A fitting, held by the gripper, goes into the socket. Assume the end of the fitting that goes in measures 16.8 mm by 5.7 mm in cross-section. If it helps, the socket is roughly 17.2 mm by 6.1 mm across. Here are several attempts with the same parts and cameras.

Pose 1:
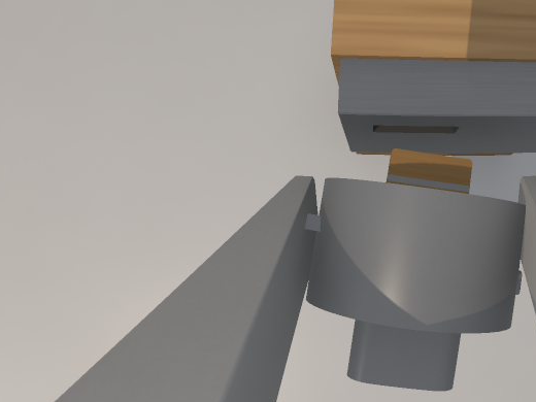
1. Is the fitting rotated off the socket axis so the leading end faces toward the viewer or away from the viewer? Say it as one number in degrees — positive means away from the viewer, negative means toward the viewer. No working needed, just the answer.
0

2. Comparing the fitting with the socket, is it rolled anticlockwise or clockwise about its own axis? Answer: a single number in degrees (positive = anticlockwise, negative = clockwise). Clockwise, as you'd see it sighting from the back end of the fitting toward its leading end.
-1

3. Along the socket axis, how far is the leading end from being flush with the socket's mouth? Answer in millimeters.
7 mm

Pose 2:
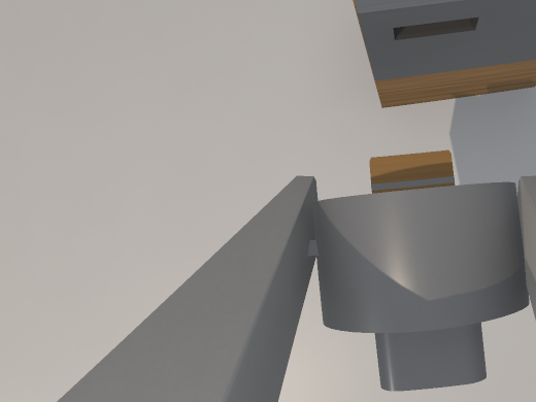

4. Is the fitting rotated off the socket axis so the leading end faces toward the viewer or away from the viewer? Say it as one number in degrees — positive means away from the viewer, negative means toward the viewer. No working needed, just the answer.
0

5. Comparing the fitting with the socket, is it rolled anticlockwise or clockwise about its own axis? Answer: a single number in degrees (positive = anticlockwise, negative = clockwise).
0

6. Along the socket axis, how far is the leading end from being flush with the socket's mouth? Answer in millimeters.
27 mm

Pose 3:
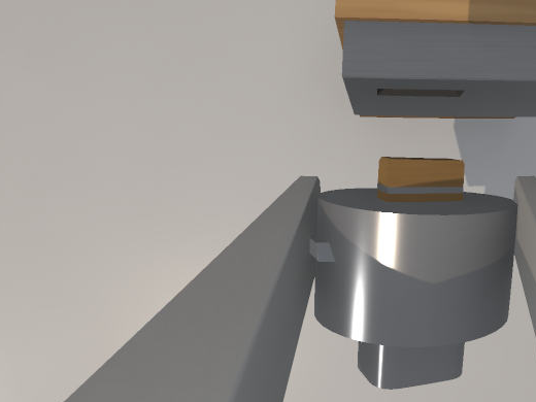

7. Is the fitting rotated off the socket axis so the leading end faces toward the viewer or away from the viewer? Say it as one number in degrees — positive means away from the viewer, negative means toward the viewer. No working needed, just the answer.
-8

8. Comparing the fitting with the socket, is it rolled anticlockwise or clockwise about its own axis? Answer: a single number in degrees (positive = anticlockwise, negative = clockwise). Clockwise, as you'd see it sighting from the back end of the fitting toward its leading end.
-22

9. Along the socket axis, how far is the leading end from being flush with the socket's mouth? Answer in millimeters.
15 mm

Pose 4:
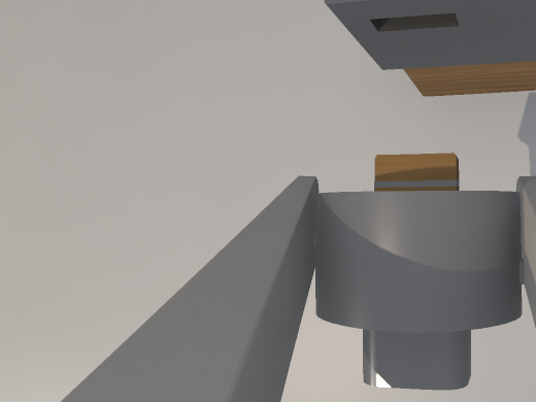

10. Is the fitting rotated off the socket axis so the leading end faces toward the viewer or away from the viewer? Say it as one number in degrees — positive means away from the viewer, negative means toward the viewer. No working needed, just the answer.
0

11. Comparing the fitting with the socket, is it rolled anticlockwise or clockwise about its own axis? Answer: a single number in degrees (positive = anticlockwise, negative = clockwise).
0

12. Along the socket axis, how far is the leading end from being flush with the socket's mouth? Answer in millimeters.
29 mm

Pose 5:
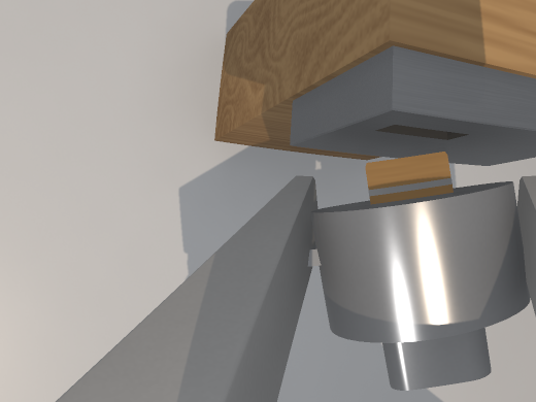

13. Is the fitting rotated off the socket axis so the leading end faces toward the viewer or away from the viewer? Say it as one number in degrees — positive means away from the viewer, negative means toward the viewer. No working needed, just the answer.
-7

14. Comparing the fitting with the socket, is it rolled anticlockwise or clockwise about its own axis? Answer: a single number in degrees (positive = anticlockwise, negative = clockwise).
+34

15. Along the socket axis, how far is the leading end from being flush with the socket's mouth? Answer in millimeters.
5 mm

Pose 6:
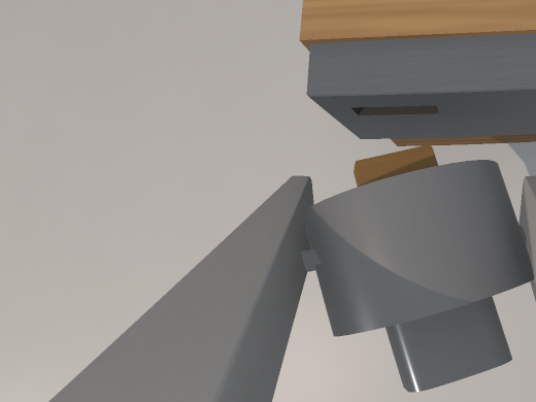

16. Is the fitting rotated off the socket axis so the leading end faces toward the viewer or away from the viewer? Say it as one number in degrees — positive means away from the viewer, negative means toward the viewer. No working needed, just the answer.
+7

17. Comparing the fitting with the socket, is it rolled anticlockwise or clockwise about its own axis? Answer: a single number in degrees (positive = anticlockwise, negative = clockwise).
-17

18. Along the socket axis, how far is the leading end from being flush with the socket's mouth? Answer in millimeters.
11 mm

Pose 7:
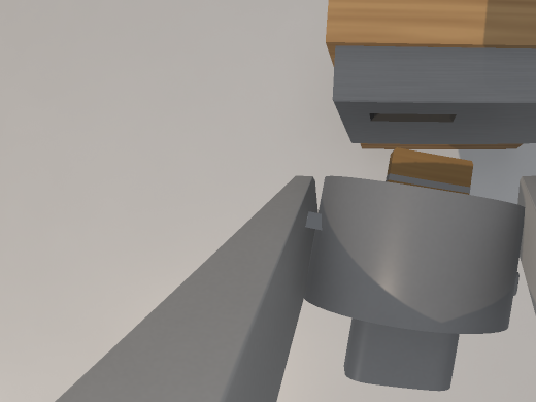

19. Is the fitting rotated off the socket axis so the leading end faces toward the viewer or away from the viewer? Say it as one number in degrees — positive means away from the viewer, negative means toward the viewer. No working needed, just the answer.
0

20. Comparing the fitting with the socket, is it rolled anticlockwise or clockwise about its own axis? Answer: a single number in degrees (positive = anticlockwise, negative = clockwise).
-7

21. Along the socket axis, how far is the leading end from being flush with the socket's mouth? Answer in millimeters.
9 mm

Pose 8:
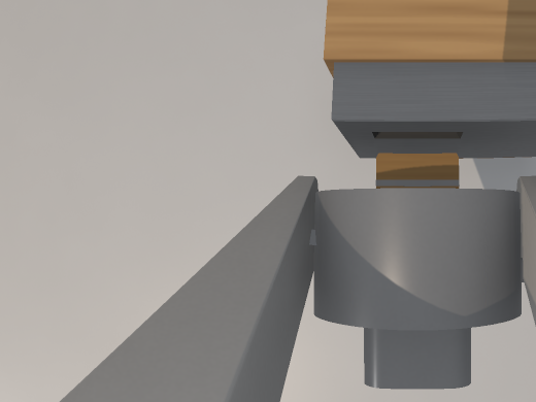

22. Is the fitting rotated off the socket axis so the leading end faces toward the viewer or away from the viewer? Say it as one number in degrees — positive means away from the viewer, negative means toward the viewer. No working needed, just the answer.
0

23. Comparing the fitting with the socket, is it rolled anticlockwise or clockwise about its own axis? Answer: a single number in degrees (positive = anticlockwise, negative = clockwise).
0

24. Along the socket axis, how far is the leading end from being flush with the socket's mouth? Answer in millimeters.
4 mm
